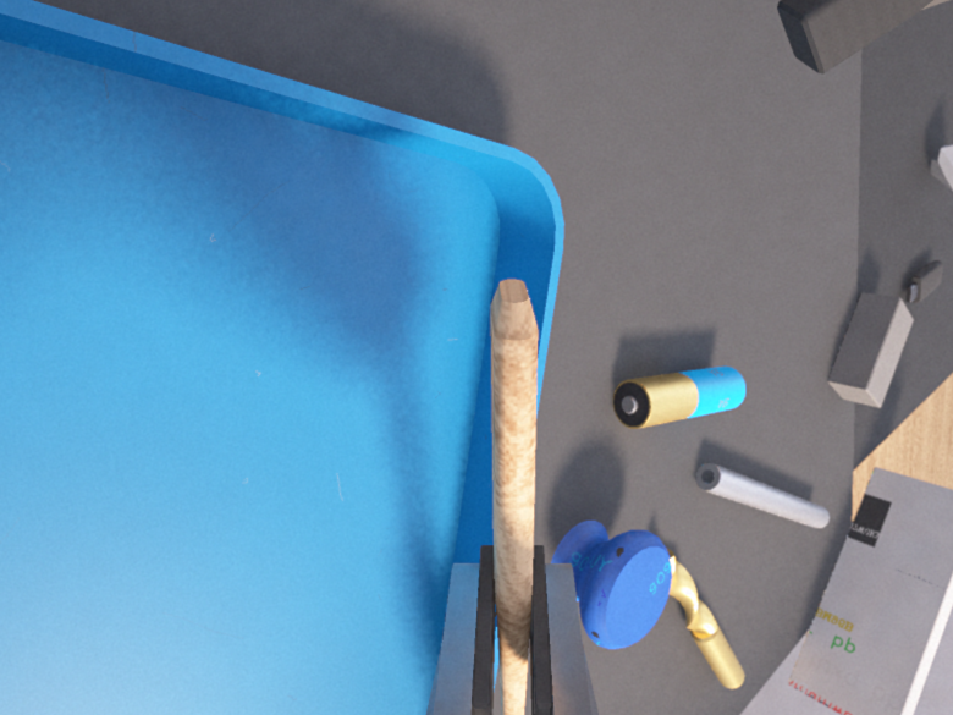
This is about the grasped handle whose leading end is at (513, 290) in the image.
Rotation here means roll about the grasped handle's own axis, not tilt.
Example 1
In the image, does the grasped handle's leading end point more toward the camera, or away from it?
Toward
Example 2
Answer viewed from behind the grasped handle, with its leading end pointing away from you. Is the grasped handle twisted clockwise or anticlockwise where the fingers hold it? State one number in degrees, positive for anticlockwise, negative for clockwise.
-5
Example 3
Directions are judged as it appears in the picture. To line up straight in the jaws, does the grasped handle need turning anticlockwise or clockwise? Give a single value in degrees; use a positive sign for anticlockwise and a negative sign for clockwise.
-5
